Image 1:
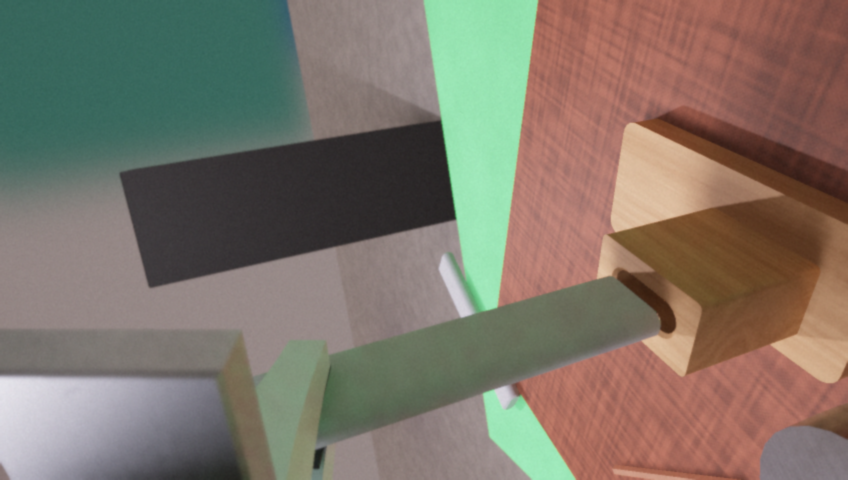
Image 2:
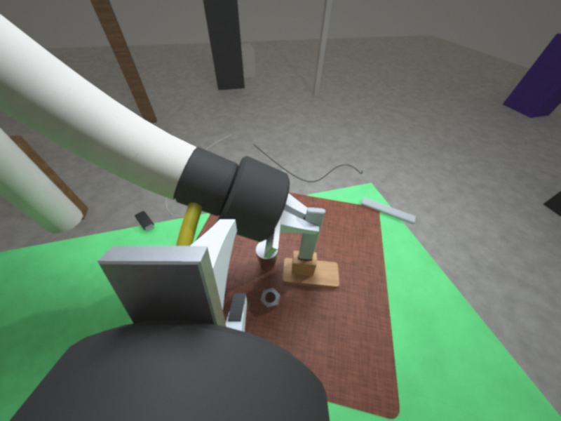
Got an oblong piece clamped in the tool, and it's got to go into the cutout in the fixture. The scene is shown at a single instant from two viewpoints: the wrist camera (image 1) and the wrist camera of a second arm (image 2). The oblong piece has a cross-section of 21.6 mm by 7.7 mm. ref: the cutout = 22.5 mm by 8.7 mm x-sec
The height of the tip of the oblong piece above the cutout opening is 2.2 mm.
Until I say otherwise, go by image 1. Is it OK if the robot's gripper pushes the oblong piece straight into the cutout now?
Yes. It's lined up and straight, so slide it straight in.
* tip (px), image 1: (633, 303)
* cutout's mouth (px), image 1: (641, 301)
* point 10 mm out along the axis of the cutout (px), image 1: (608, 311)
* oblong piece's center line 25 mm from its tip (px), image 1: (548, 329)
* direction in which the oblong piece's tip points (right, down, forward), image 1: [0.92, -0.21, 0.33]
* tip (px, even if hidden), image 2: (305, 256)
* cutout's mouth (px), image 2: (305, 257)
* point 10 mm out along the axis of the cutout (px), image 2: (305, 254)
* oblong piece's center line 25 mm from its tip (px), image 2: (307, 248)
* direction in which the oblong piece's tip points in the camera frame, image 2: [-0.03, 0.66, 0.75]
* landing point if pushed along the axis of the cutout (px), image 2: (305, 257)
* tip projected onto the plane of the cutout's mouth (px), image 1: (640, 301)
